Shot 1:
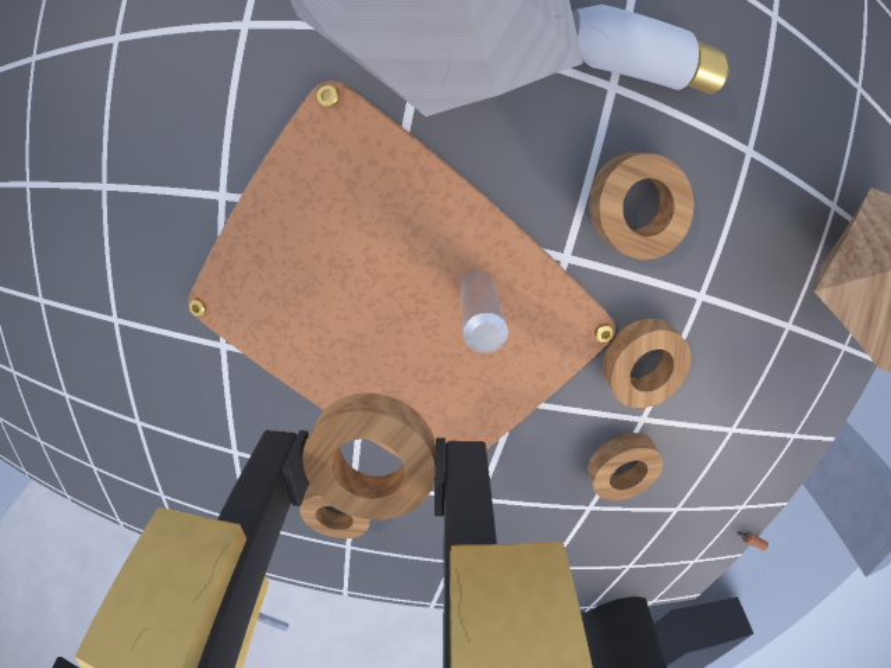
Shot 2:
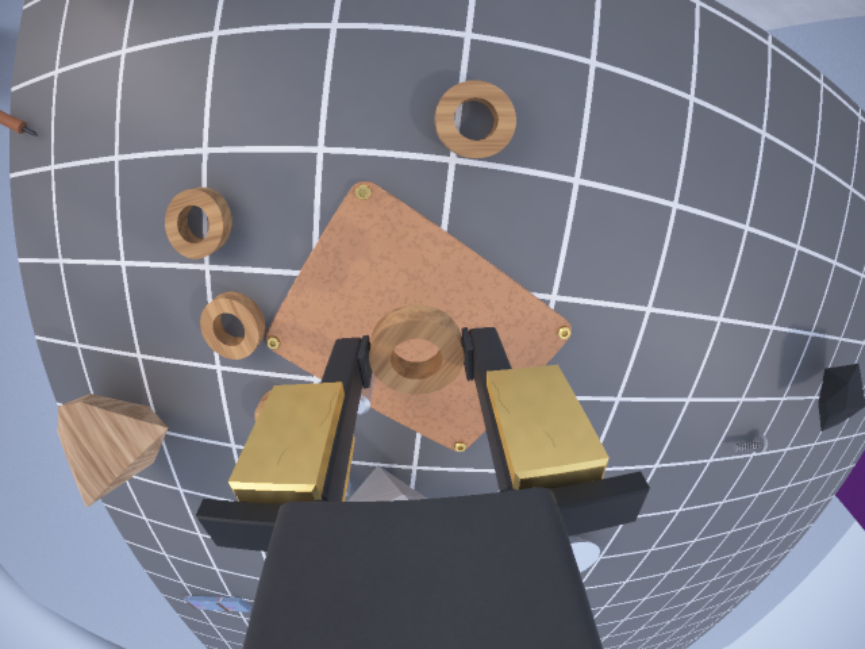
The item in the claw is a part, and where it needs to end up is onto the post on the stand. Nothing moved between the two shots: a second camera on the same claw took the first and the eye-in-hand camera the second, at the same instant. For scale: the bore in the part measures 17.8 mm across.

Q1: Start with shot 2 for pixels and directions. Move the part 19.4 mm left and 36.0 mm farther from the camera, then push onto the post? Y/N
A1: No. Swing the part's back end 10 deg closer to the camera, pivoting on its leading end. Then make that move, and guide it straight on.
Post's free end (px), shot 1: (486, 336)
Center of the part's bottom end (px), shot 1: (373, 448)
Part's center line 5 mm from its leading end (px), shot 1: (370, 459)
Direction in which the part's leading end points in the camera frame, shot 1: [-0.01, -0.29, 0.96]
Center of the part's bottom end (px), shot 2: (416, 342)
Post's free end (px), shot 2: (357, 406)
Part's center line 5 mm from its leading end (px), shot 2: (416, 351)
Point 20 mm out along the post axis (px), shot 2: (350, 437)
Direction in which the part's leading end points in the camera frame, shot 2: [-0.04, -0.56, 0.83]
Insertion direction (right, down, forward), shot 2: [-0.04, -0.41, 0.91]
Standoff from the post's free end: 5.7 mm
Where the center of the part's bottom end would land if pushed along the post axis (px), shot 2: (416, 335)
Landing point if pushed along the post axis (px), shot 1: (376, 434)
